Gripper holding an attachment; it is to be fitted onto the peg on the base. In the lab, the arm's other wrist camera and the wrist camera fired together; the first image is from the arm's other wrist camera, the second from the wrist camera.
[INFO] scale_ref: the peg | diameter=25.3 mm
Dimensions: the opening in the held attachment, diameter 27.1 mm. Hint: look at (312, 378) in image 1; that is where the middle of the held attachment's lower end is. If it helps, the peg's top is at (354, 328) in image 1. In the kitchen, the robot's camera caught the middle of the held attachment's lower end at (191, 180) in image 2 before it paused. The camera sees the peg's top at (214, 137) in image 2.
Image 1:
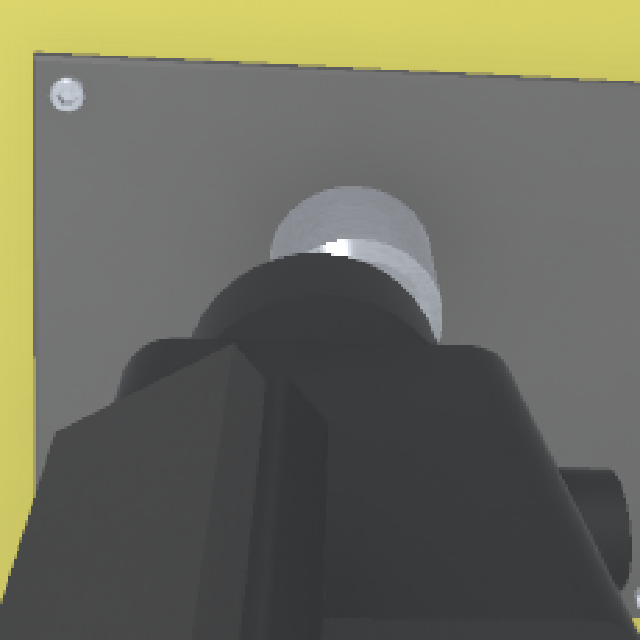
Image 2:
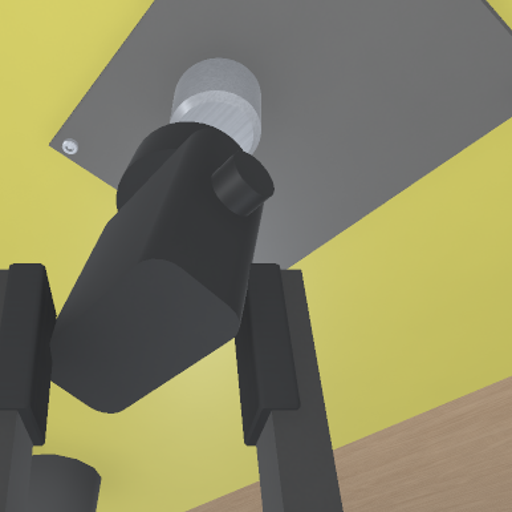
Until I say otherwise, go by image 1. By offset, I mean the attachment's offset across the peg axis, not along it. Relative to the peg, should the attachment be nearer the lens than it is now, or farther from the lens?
Farther
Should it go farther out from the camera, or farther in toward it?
Farther out from the camera, 2.4 mm.
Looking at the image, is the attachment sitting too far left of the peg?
Yes
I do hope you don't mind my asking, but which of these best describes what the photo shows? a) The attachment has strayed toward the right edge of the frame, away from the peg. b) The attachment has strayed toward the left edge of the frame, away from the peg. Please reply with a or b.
b
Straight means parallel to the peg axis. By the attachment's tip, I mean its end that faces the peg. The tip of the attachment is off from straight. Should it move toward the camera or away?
toward
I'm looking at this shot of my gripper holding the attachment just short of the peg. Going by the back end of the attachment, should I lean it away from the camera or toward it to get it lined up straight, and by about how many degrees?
Away from the camera, 10°
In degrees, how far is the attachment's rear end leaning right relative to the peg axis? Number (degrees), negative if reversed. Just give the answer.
3
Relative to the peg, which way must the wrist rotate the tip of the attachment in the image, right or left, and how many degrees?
Right, 3 degrees
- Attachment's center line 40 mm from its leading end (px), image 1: (328, 572)
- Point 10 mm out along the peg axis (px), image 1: (357, 371)
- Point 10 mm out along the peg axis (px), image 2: (212, 159)
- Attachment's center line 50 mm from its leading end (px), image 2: (144, 304)
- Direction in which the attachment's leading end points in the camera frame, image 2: [0.25, -0.67, 0.70]
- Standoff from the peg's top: 14.5 mm
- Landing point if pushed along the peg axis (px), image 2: (194, 147)
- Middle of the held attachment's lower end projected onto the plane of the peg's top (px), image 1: (313, 314)
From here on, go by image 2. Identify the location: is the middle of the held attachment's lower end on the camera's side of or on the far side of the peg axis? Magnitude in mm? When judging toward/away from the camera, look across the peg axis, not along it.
Far side, 3.7 mm
